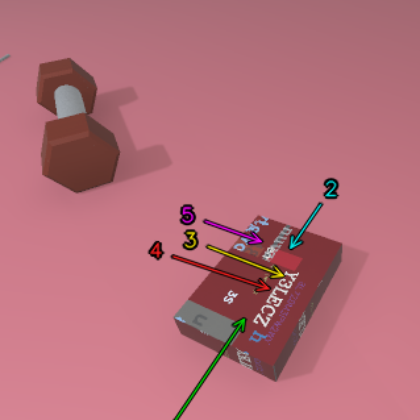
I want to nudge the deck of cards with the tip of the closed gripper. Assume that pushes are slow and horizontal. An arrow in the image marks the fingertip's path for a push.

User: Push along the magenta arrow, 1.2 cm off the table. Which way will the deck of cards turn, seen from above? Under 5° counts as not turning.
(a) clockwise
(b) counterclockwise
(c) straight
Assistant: a
